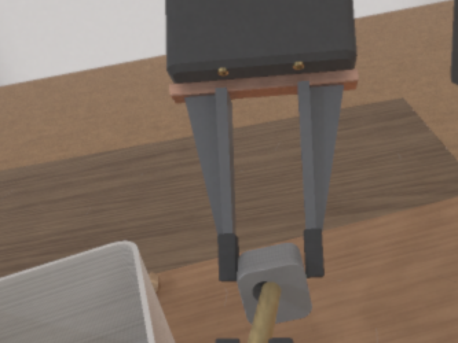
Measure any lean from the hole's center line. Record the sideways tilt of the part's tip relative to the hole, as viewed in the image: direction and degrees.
Right, 10°
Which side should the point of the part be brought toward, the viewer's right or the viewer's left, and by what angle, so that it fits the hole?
The viewer's left, 10°
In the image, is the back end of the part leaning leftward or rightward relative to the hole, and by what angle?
Leftward, 10°
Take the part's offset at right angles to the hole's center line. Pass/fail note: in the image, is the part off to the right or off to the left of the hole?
Off to the right
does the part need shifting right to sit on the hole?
no
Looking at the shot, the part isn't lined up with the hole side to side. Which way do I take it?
Left
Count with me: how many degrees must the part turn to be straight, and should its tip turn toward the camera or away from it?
3 degrees, toward the camera.
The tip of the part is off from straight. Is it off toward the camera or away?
away
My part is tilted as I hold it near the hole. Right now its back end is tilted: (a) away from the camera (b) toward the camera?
b
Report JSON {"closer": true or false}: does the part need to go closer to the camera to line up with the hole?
{"closer": false}
